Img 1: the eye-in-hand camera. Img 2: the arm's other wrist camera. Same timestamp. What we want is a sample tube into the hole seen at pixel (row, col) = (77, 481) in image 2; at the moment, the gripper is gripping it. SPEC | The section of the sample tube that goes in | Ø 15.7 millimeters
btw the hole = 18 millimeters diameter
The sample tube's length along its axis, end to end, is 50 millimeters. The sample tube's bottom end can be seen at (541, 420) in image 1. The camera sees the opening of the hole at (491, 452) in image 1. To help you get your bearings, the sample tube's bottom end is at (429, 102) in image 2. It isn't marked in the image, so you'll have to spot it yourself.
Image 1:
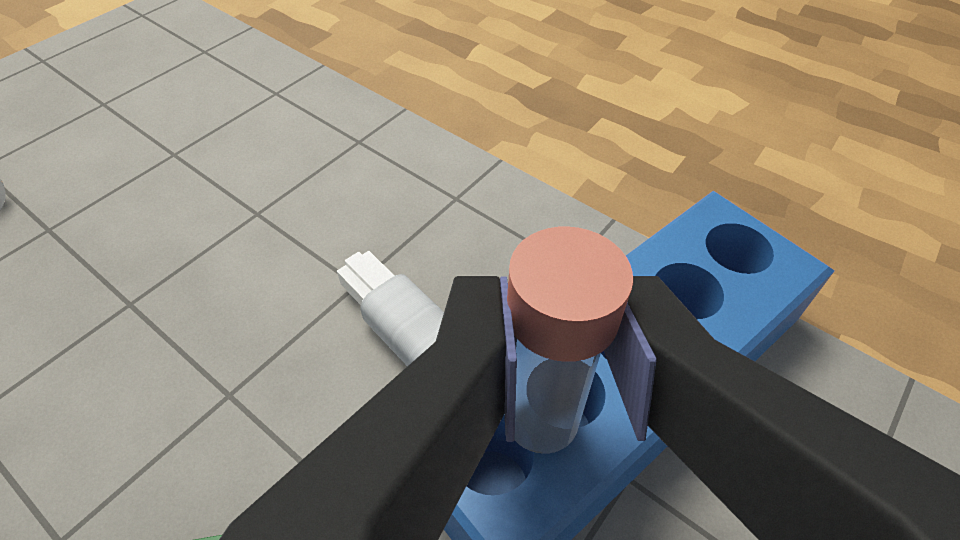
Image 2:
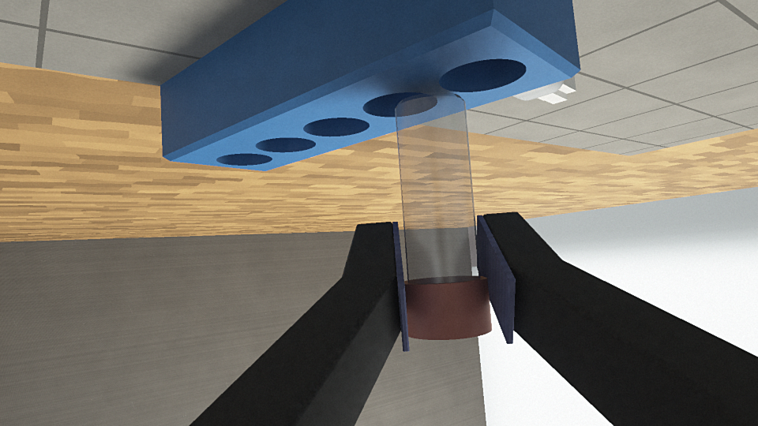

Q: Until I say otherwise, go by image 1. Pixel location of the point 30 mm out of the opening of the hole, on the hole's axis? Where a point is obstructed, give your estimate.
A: (495, 387)
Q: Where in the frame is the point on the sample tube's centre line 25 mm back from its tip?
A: (553, 359)
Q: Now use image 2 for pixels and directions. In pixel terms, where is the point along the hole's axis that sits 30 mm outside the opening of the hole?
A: (496, 218)
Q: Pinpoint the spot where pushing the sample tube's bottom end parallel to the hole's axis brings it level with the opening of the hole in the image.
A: (428, 91)
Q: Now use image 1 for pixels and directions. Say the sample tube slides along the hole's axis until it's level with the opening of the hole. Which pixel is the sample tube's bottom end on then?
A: (540, 425)
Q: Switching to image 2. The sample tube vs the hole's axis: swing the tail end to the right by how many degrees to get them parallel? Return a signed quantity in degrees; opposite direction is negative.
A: +1
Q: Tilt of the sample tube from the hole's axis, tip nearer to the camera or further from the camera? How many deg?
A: 2° nearer
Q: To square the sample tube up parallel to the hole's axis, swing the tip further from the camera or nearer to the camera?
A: further
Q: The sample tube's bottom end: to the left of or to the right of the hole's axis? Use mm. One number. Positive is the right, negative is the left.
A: -12
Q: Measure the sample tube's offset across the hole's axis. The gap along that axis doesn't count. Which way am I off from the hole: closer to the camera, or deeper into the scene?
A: Deeper into the scene.
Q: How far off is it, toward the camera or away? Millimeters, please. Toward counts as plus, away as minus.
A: -4 mm
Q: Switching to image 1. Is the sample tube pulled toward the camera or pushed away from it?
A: pushed
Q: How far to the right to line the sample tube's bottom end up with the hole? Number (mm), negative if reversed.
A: -10
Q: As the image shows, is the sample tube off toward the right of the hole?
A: Yes
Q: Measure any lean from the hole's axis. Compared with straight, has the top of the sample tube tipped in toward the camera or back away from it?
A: It has tipped 2 degrees back away from the camera.
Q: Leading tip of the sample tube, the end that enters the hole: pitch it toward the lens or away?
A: Away
